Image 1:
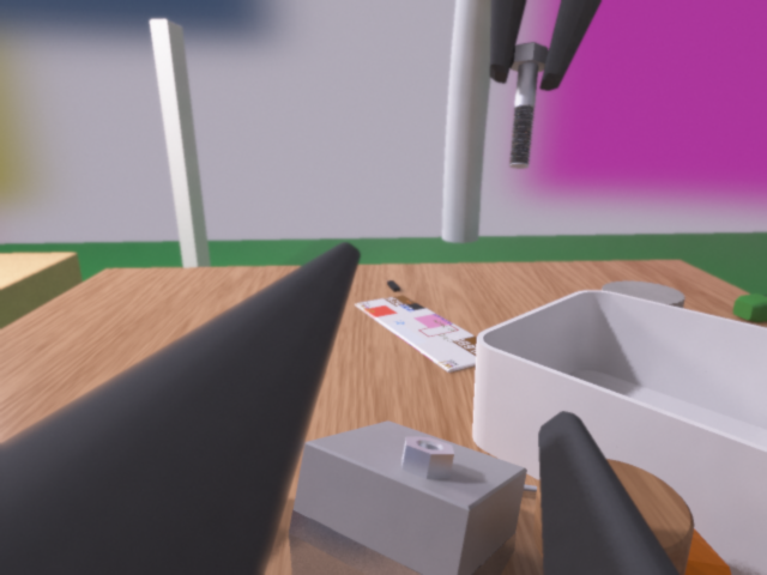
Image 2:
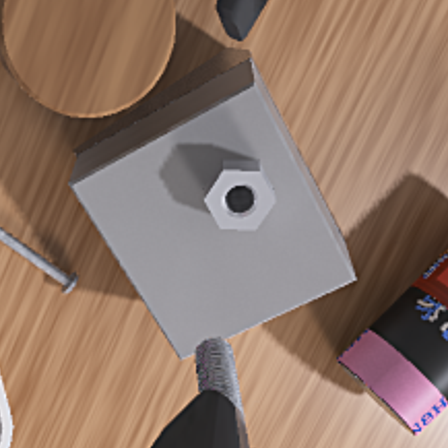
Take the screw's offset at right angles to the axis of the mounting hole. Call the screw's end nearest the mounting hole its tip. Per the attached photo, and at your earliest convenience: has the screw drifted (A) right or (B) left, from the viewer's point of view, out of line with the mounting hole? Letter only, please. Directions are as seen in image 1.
A

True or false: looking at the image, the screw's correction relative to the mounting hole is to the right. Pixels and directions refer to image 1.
False

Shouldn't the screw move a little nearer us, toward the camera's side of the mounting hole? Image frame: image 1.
No

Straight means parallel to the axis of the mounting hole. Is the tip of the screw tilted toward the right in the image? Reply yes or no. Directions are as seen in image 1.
yes

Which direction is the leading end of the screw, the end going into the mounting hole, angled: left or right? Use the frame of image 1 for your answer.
right
